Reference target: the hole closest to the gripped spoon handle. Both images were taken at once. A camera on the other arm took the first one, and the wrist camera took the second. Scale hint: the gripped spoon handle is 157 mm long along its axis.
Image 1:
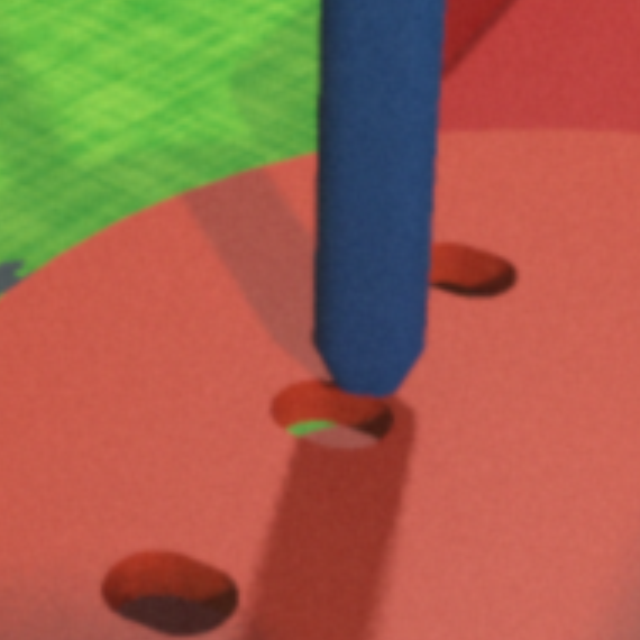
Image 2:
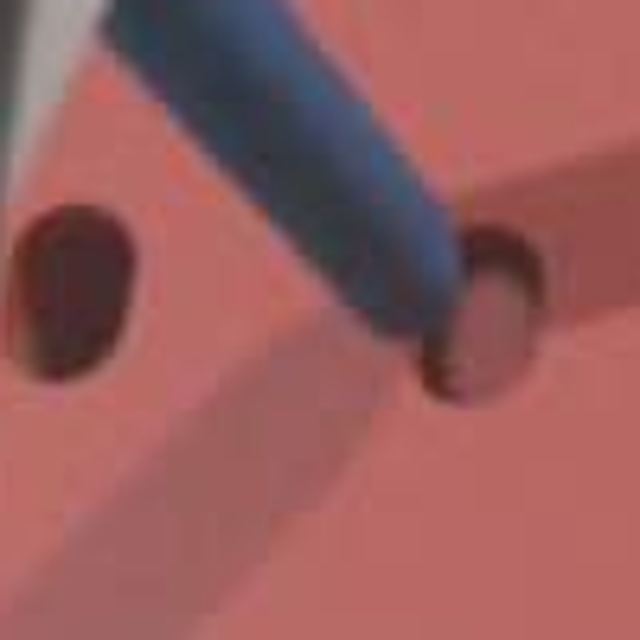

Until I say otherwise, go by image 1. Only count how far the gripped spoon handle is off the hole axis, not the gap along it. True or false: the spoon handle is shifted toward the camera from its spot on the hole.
False
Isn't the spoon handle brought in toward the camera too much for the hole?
No
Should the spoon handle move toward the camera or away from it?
toward
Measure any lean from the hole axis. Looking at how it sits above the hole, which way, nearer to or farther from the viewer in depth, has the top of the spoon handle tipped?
Away from the viewer
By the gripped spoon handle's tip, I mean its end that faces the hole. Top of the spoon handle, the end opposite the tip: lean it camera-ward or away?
Camera-ward
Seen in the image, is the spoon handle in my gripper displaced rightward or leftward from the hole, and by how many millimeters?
Rightward, 3 mm
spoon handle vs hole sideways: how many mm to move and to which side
3 mm, left
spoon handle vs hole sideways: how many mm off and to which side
3 mm, right
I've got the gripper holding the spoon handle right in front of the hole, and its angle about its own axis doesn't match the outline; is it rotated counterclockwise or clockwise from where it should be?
It's rotated 21° counterclockwise from where it should be.
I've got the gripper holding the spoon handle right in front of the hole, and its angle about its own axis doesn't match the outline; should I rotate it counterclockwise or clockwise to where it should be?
Rotate it 21° clockwise.
